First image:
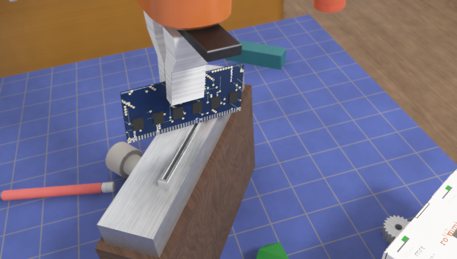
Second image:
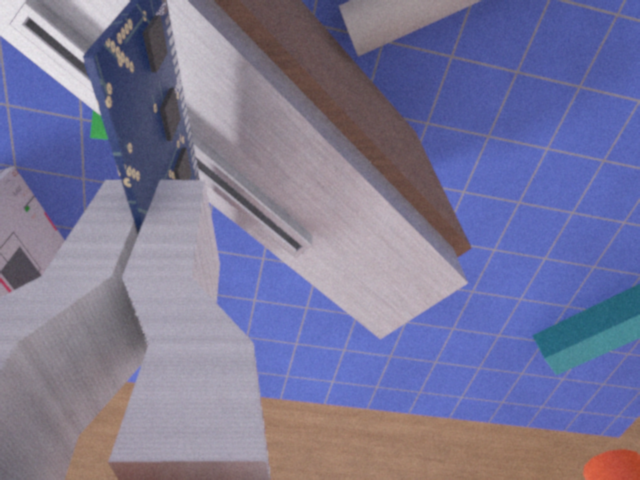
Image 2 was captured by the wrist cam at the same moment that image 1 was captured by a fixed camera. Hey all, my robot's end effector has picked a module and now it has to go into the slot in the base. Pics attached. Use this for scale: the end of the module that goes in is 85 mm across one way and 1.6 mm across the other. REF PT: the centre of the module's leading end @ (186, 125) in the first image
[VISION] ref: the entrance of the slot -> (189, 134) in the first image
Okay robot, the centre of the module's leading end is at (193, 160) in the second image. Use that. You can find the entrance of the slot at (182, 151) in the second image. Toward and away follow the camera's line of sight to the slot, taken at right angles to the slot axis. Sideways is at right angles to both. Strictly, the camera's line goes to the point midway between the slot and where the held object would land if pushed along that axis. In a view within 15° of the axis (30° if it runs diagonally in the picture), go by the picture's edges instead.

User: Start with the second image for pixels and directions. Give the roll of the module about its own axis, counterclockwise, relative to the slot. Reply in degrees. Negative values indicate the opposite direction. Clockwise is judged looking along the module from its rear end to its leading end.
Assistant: -43

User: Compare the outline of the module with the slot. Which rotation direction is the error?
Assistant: Clockwise

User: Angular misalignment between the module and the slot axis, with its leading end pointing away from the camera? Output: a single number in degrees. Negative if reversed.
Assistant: -7

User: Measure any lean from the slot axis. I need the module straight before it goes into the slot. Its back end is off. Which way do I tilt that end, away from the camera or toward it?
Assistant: Toward the camera.

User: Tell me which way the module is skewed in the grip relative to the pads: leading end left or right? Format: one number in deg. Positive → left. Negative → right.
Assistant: 0
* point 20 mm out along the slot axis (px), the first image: (185, 112)
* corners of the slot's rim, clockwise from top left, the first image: (209, 99), (211, 99), (166, 177), (163, 177)
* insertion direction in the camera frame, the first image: [0.07, 0.75, 0.66]
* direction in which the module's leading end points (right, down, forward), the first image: [-0.05, 0.77, 0.64]
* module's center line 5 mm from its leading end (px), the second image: (189, 172)
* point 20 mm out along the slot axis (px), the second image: (165, 190)
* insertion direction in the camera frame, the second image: [-0.04, -0.57, 0.82]
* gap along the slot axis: 5.3 mm
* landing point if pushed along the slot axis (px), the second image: (197, 151)
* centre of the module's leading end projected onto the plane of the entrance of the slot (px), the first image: (187, 131)

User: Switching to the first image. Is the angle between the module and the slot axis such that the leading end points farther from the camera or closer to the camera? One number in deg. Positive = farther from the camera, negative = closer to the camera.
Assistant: -1
